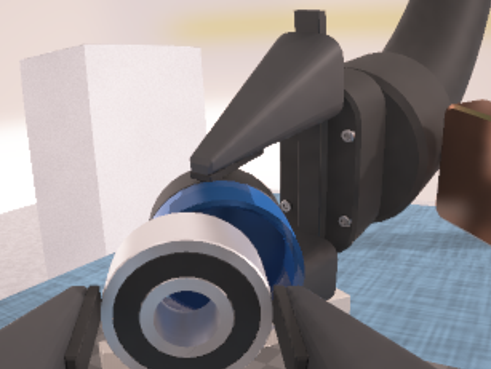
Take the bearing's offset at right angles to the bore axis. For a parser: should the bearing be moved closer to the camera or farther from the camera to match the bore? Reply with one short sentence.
It should be moved farther from the camera.

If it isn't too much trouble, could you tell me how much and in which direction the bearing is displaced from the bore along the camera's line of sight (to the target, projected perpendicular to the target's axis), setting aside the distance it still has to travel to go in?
4 mm toward the camera

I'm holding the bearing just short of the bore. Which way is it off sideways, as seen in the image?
Left.

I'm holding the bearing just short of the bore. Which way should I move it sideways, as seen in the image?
Right.
